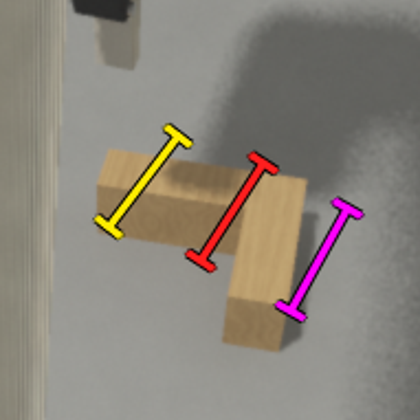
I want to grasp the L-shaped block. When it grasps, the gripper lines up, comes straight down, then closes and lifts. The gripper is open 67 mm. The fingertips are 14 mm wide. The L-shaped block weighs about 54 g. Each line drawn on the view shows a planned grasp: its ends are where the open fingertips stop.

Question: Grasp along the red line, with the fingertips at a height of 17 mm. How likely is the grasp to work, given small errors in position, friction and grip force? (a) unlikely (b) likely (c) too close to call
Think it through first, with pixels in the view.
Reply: Open fingertips: (200, 260) and (263, 163)
Way in: clear.
The fingers overlap it by 12 mm from their tips.
Width at the pads: 26 mm
Once gripped, the pads press on it about 10° from head-on.
Weight: about 54 g
Center of mass: (221, 232), 15 mm horizontally from the middle of where it's gripped
The pads can hold that.
Answer: b
